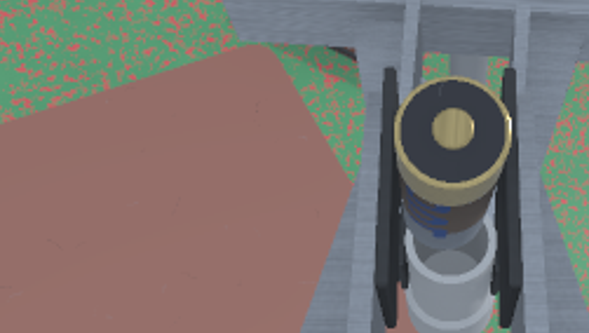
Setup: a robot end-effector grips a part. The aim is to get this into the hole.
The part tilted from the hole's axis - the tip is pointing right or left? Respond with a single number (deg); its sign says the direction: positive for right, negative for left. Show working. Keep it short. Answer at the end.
Tip at (444, 209)
50 mm back along its center line: (453, 130)
If it were straight, that would be at (443, 64)
The difference has a component of 10.1 px right
At about 8.18 px/mm, that's 10.1 / 8.18 = 1.2 mm
Its tail end leans asin(1.2 / 50) = 1° that way, so its tip points left
=> -1

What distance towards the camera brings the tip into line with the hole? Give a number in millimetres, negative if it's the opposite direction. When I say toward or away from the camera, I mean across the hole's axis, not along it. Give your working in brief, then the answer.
Tip at (444, 209), hole at (450, 239)
Gap along the axis ≈ 21.6 mm
Pushed straight in, it lands at (444, 248)
Its miss has a component of 9.5 px closer to the camera
Scale that way ≈ 4.8 px/mm
Offset = 9.5 / 4.8 = 2.0 mm
=> -2.0

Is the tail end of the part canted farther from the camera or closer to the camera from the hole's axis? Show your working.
If it were straight, the part would be seen about 21° from end-on
It's seen about 11° from end-on
Its tail end leans 21 - 11 = 10° closer to the camera, so its tip points farther from the camera
=> Closer

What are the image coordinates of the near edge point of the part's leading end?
(443, 250)

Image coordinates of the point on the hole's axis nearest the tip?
(451, 199)

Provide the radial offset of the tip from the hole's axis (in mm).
2.4 mm
